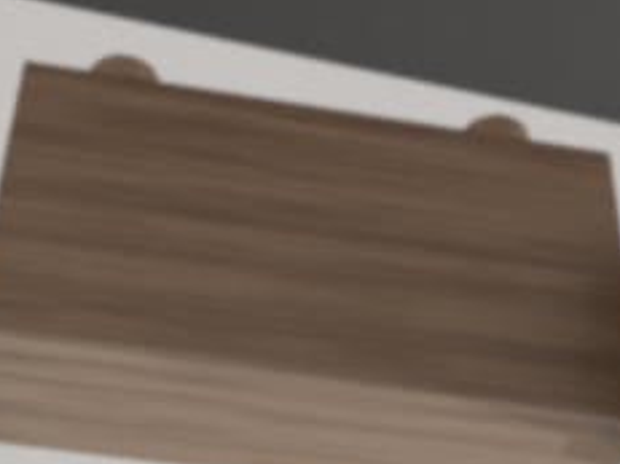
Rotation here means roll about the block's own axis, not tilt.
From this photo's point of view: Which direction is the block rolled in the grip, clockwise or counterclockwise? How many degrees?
11.7 degrees clockwise
